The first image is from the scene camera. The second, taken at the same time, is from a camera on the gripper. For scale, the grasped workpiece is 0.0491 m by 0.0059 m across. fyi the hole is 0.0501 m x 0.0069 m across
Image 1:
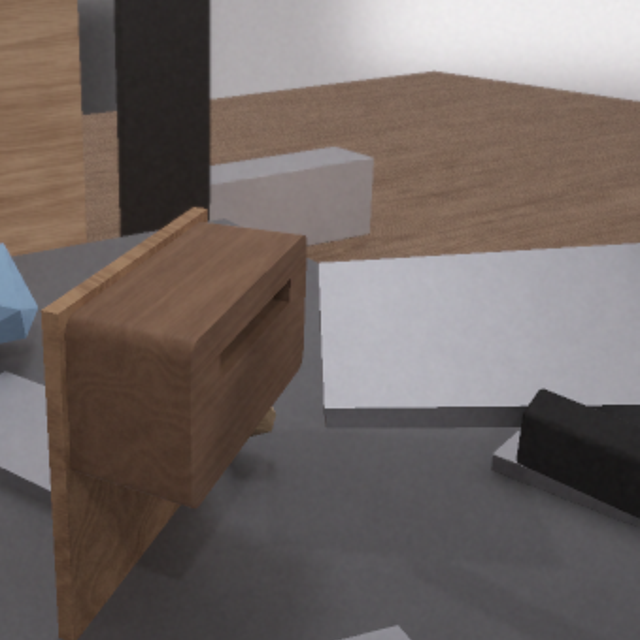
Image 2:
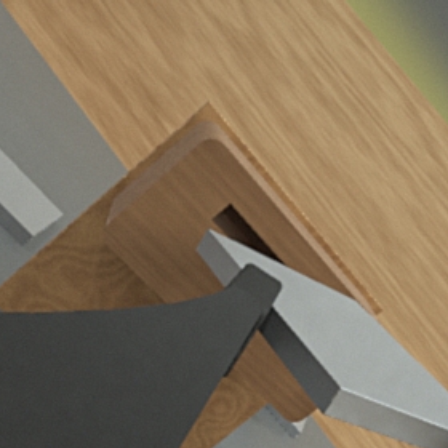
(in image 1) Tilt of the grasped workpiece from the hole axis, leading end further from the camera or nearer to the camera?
nearer
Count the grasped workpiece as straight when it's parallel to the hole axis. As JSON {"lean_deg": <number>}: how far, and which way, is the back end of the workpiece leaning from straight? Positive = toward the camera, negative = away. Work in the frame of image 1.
{"lean_deg": -10.9}
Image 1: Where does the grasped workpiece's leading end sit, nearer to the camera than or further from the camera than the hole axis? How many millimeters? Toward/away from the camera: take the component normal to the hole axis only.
nearer, 6.6 mm
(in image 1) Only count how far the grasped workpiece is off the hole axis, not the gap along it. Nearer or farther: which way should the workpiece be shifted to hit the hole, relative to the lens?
Farther
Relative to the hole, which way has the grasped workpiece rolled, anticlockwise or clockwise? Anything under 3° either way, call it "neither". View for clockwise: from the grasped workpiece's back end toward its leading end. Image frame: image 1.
anticlockwise
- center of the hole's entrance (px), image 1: (258, 325)
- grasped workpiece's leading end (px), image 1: (321, 338)
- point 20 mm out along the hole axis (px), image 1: (341, 341)
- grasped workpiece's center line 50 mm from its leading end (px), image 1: (569, 329)
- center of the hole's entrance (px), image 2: (281, 278)
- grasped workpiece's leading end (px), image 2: (281, 276)
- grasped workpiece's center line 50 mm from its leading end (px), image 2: (371, 375)
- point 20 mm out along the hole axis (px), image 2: (290, 303)
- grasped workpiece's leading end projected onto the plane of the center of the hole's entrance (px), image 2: (274, 257)
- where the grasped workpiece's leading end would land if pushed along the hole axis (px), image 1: (250, 325)
